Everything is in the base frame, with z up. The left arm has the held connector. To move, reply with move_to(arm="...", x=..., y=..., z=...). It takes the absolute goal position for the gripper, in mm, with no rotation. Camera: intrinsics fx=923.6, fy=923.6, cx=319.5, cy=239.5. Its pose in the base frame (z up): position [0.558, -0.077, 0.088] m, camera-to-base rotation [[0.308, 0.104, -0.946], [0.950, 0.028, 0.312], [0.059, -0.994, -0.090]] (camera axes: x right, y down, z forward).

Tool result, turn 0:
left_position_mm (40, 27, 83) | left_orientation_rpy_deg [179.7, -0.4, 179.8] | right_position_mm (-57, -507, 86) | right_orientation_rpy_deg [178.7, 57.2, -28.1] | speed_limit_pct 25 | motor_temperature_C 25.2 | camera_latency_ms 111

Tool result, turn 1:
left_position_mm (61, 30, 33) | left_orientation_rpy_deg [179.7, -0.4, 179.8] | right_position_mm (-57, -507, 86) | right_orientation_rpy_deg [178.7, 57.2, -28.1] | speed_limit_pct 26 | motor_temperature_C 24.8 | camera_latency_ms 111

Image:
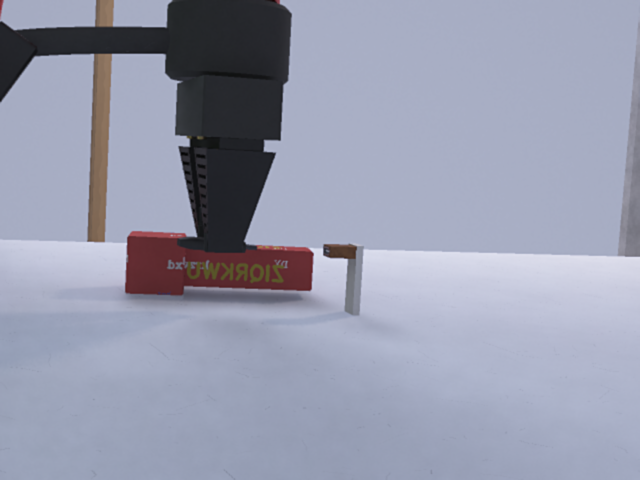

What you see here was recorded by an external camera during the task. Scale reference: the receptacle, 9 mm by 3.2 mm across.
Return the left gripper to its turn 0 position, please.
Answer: move_to(arm="left", x=40, y=27, z=83)
